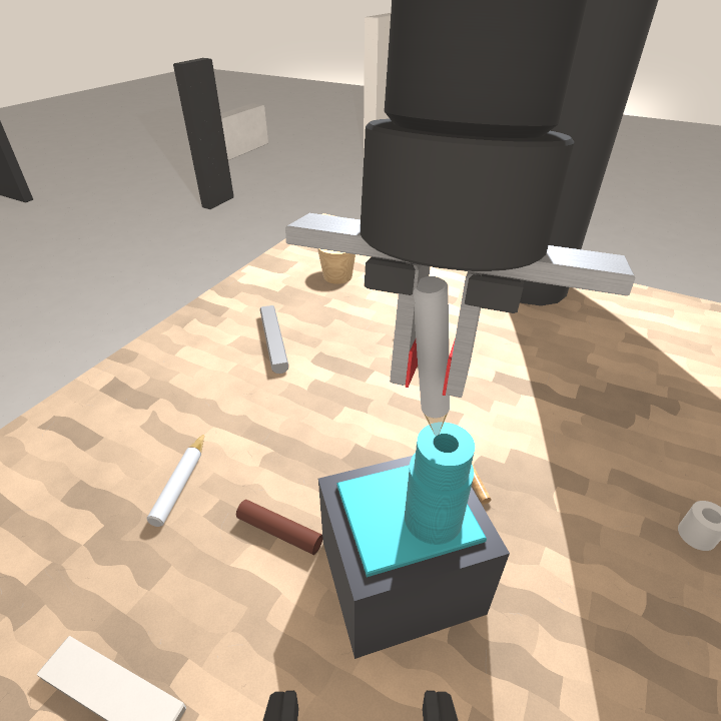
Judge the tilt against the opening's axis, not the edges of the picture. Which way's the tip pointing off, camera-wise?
Away from the camera.
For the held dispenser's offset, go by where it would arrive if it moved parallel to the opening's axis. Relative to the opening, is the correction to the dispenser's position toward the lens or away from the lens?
Away from the lens
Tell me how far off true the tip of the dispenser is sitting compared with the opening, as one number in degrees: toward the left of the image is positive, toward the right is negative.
-7°
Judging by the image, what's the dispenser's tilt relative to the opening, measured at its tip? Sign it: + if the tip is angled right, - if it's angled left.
7°
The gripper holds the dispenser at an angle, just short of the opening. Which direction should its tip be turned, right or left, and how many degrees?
Left, 7 degrees
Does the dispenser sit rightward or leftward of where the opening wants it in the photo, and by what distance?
Leftward, 4 mm
